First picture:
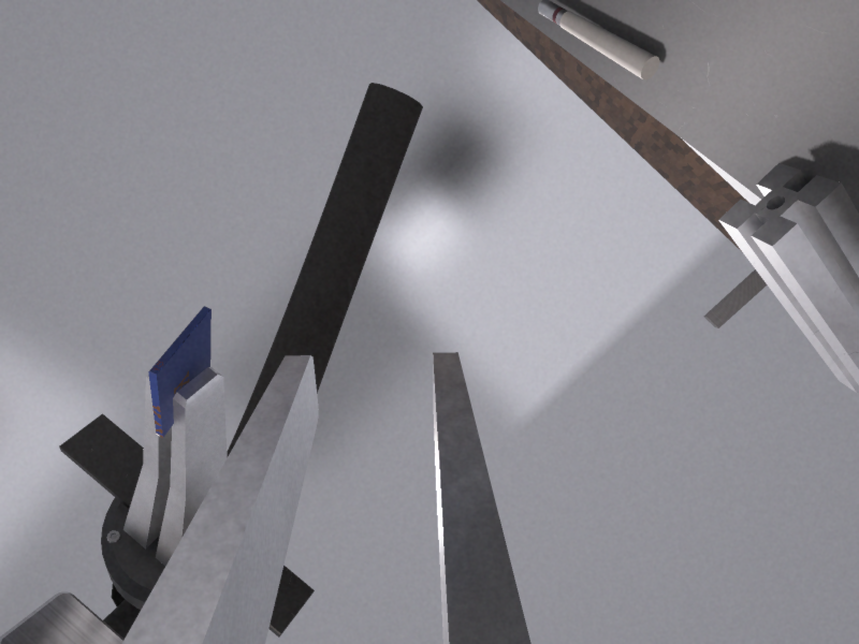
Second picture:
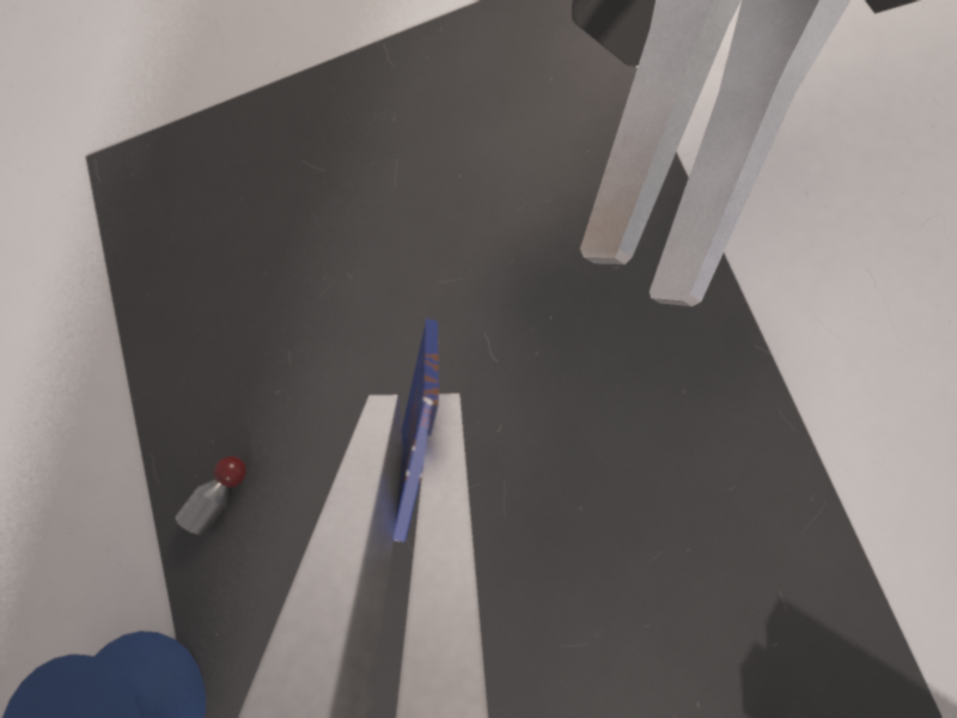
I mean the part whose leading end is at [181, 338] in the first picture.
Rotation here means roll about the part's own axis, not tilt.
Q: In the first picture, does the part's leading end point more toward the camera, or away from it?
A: Toward
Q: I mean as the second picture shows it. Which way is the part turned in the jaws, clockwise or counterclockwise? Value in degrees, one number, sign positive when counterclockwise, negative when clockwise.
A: -14
